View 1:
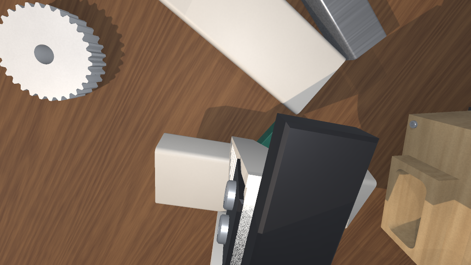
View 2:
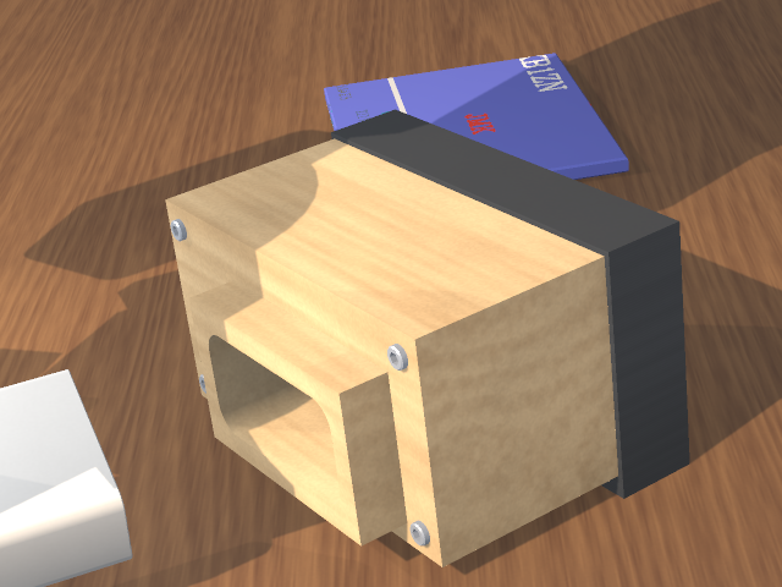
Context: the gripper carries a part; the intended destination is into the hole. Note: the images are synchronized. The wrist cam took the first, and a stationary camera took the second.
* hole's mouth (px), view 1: (404,208)
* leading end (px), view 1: (353,197)
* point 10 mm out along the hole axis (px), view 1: (389,209)
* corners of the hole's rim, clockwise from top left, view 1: (396,166), (428,184), (413,252), (386,226)
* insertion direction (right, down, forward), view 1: [1.00, -0.06, 0.02]
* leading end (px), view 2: (99,461)
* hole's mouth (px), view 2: (271,417)
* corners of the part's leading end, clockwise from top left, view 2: (66,363), (123,500), (134,564), (78,426)
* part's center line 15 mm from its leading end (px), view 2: (24,483)
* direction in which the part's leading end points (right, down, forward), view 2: [0.92, -0.26, 0.29]
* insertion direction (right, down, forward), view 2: [0.81, -0.34, 0.48]
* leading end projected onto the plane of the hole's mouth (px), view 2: (244,398)
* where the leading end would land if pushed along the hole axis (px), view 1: (407,193)
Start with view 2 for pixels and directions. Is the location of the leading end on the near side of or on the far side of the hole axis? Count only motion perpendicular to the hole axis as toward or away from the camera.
far side
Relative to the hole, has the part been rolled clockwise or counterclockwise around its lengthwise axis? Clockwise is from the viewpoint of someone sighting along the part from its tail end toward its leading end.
clockwise
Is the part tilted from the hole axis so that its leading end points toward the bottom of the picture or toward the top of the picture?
down
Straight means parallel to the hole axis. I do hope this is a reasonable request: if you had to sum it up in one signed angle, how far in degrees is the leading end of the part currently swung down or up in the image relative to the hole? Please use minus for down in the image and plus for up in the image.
-7°
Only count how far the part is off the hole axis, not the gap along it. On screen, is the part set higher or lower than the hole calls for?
higher
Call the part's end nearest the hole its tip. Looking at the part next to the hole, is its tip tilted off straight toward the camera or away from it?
Its tip is tilted off toward the camera.
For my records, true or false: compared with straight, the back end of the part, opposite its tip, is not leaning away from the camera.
False
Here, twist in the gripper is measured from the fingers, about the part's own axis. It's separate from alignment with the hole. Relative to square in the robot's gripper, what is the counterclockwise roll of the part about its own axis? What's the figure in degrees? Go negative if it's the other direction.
-15
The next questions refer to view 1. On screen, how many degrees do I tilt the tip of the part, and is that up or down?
11°, up
